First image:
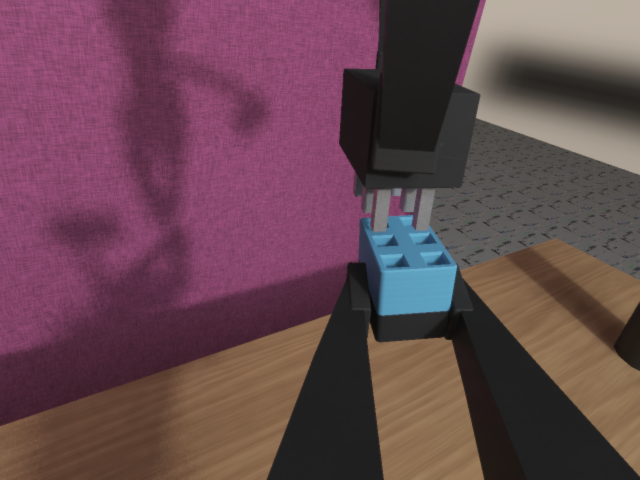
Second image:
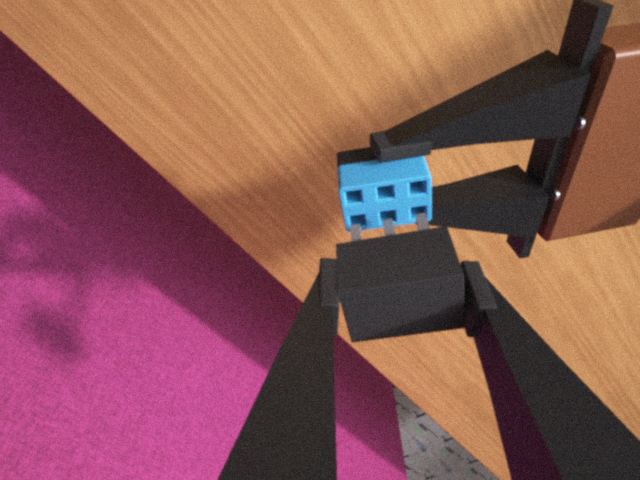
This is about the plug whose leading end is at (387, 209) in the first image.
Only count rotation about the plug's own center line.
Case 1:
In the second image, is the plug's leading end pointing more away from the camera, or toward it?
away
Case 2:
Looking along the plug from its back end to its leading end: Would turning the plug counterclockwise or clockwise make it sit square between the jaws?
clockwise
